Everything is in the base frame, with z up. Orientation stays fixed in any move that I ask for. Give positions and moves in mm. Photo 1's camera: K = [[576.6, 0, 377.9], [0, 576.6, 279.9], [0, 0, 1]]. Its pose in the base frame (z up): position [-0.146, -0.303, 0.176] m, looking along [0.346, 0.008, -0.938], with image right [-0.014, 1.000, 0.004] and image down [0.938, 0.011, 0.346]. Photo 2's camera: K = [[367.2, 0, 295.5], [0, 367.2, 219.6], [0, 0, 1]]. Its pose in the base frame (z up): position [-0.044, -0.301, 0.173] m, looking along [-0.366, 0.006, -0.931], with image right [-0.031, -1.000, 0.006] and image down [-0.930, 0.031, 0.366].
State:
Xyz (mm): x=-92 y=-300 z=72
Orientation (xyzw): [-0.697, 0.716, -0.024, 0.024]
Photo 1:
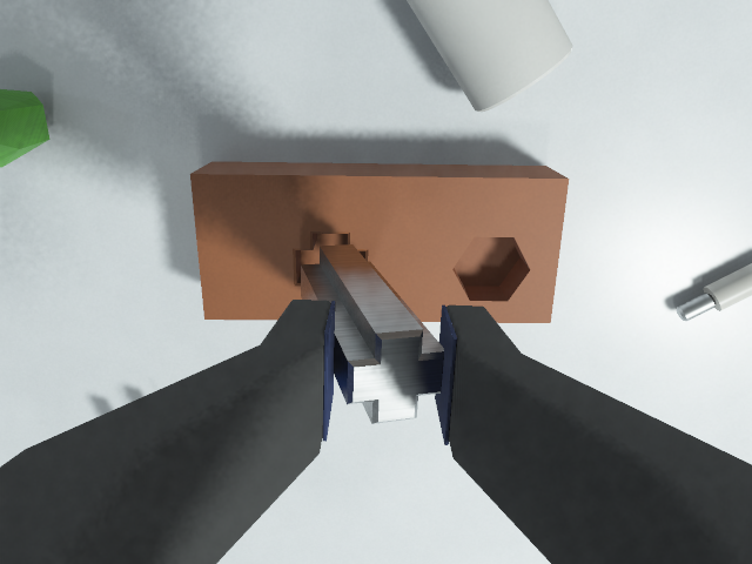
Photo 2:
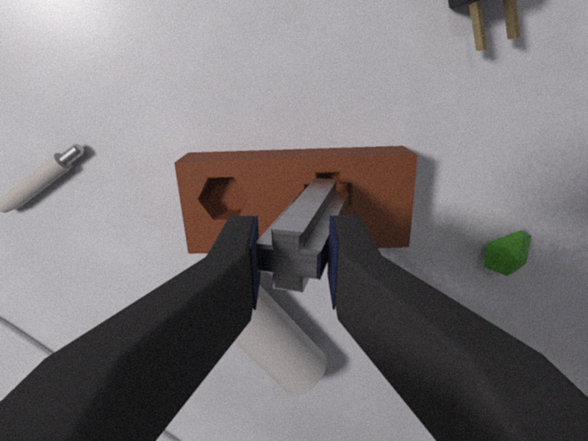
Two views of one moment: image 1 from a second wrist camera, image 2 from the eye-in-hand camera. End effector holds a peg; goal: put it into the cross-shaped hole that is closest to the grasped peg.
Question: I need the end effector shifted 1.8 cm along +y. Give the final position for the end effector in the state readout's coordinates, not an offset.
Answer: x=-92 y=-282 z=72
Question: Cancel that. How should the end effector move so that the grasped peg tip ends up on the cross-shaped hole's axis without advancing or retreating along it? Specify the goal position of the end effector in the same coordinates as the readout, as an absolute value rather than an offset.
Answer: x=-92 y=-302 z=72
